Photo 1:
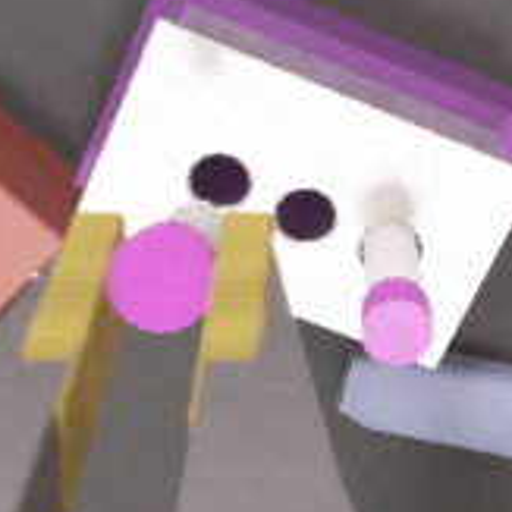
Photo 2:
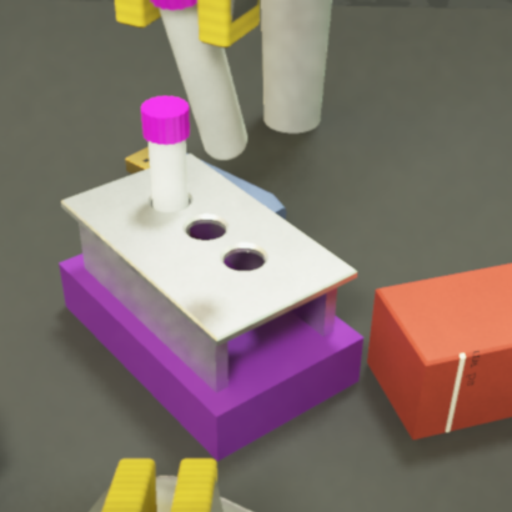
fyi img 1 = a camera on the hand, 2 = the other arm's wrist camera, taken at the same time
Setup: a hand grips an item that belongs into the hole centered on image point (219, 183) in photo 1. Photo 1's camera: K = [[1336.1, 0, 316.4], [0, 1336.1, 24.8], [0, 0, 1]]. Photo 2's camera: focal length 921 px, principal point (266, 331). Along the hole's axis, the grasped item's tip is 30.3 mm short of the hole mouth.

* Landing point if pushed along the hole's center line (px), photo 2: (228, 276)
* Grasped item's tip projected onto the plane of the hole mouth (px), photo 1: (215, 137)
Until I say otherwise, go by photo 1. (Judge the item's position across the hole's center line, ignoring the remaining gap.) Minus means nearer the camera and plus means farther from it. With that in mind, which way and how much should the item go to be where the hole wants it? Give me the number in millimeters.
+7.2 mm
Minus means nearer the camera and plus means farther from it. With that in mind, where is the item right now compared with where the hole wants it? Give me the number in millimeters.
-7.2 mm
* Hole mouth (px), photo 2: (244, 257)
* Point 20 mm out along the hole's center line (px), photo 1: (208, 246)
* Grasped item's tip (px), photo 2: (226, 144)
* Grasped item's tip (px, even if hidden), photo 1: (196, 231)
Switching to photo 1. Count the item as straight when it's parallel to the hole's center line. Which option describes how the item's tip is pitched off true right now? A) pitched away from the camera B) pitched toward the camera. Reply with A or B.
A
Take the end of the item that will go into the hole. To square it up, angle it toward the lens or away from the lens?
Toward the lens
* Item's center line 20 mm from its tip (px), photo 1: (182, 251)
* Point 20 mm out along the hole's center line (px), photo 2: (244, 174)
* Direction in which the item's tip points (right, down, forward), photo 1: [-0.01, 0.05, 1.00]
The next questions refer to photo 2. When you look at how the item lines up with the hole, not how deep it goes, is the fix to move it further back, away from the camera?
Yes
